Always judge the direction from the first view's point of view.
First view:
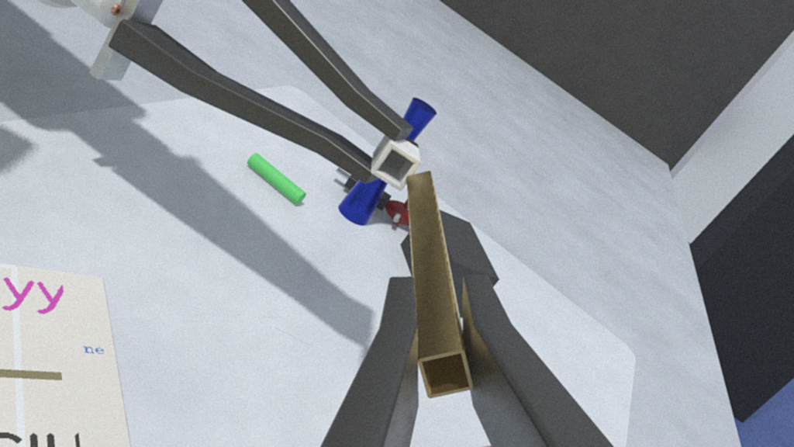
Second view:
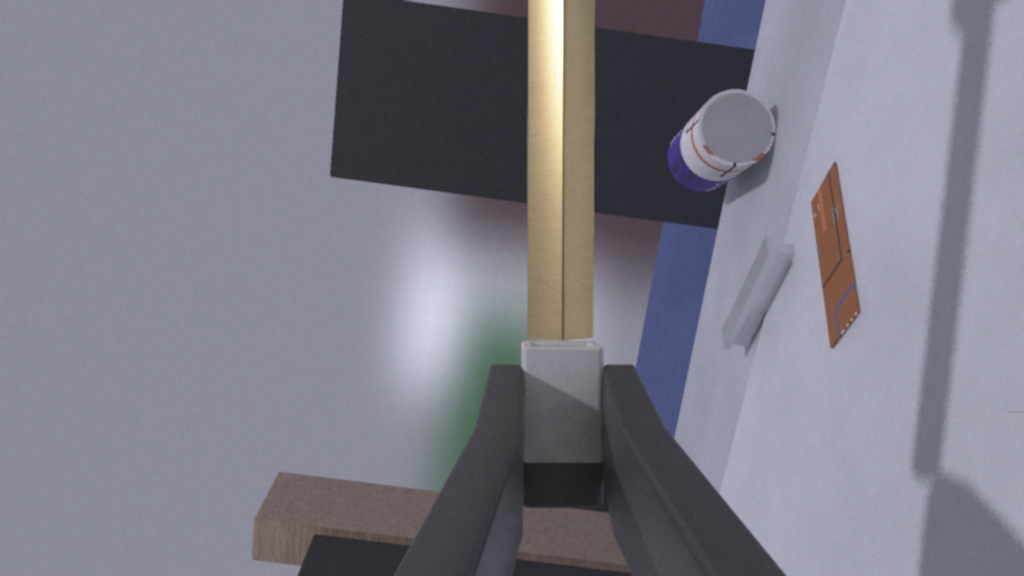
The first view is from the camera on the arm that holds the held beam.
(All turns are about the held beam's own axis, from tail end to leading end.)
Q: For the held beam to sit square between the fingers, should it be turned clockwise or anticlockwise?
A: Clockwise
